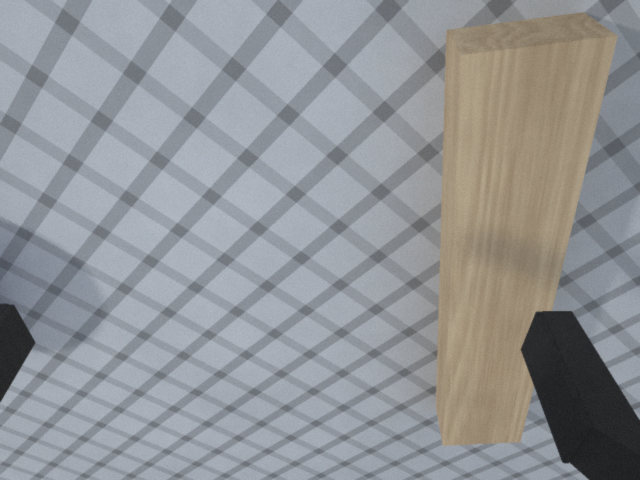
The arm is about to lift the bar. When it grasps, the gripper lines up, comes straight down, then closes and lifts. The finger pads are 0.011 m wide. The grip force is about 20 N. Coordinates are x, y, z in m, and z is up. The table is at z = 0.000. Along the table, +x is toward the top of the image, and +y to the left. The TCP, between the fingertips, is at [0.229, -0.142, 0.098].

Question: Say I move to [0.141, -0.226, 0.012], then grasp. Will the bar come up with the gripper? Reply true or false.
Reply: true
